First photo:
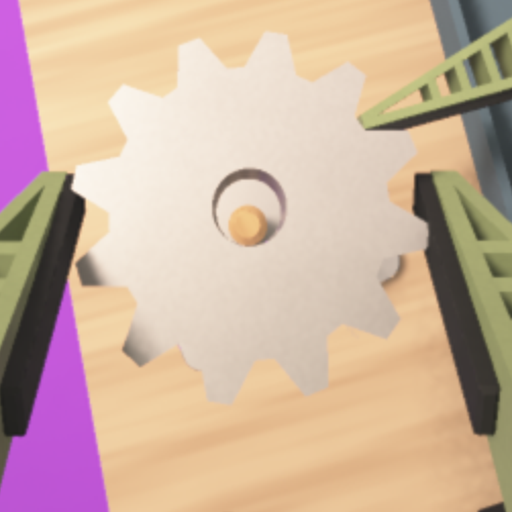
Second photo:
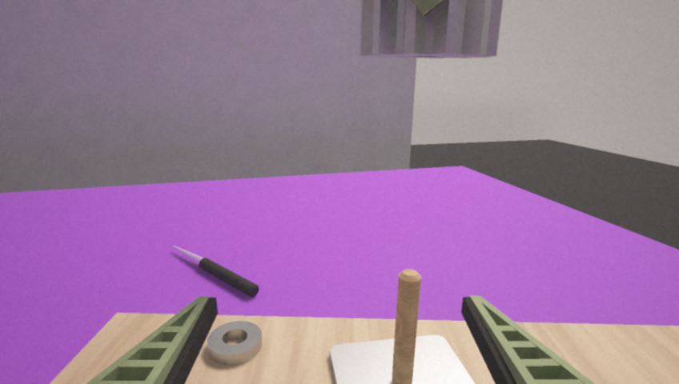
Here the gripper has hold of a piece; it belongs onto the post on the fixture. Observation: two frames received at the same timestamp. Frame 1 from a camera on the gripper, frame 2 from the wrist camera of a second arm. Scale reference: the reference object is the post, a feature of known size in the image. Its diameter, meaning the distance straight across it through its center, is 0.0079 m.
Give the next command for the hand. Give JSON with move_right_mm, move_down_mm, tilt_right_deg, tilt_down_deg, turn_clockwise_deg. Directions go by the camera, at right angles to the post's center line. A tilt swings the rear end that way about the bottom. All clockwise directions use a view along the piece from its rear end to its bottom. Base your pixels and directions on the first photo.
{"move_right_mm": -0.1, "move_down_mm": -0.1, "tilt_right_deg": 0, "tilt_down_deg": 0, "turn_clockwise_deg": 0}
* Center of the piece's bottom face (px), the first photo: (248, 212)
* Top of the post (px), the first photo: (247, 225)
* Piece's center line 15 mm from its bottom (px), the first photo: (249, 207)
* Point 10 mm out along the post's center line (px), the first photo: (247, 223)
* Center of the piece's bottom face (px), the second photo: (425, 56)
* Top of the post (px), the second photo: (410, 272)
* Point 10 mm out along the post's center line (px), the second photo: (412, 246)
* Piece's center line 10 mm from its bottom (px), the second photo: (428, 19)
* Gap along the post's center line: 71 mm
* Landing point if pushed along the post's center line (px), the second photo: (409, 272)
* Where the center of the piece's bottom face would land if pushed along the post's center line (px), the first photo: (248, 225)
